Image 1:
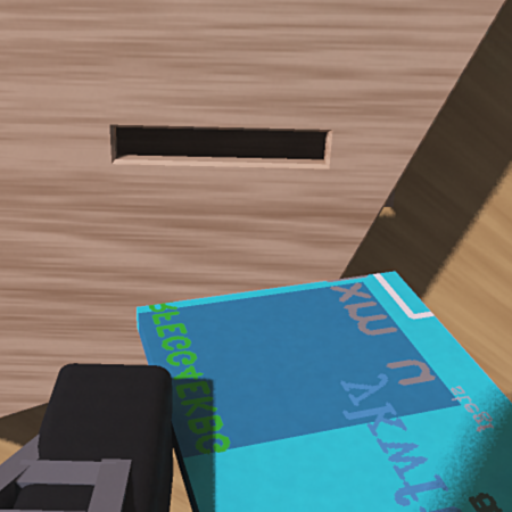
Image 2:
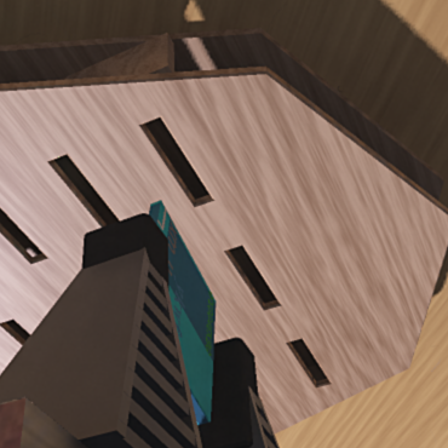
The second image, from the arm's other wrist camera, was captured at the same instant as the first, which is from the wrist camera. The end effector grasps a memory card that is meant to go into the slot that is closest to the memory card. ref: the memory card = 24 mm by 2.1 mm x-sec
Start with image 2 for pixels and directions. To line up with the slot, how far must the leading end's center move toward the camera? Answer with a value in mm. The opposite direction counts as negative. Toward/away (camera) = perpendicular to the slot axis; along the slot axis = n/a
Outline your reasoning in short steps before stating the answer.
Image 2: leading end at [184, 253], slot at [178, 164]
Image 1: leading end at [270, 297], slot at [220, 147]
Let g be the gap along the axis, d the offset away from image 2's camera, and s the offset to the right in image 2
s ≈ 0.5 mm
In image 2 it looks 16.3 mm out along the axis: 0.68 g + 0.73 d = 16.3
In image 1 it looks 5.0 mm across the axis (right is positive): -0.92 d - 0.38 s = 5.0
Solving: g = 30.0 mm, d = -5.6 mm
So: -5.6
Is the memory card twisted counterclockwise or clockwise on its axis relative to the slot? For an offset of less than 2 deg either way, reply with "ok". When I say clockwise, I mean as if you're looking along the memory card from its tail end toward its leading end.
ok
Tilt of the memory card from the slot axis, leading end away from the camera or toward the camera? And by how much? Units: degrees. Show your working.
If it were straight, the memory card would be seen about 49° from end-on
It's seen about 34° from end-on
Its tail end leans 49 - 34 = 15° toward the camera, so its leading end points away from the camera
So: 15 deg away
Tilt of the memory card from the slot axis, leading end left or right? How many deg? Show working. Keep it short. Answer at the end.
Leading end at [184, 253]
20 mm back along its center line: [177, 321]
If it were straight, that would be at [187, 344]
The difference has a component of 9.9 px left
At about 6.06 px/mm, that's 9.9 / 6.06 = 1.6 mm
Its tail end leans asin(1.6 / 20) = 5° that way, so its leading end points right
So: 5 deg right
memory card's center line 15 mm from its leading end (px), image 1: [337, 411]
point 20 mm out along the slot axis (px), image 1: [217, 219]
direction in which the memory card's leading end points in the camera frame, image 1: [-0.27, -0.48, 0.83]
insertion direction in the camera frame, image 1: [0.02, -0.46, 0.89]
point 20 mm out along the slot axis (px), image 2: [181, 234]
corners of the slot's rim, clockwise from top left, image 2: [141, 125], [160, 118], [212, 199], [195, 205]
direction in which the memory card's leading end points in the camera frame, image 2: [0.10, -0.56, 0.82]
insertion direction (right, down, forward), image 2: [0.00, -0.77, 0.64]
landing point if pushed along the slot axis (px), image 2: [180, 144]
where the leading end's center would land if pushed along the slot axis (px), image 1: [260, 168]
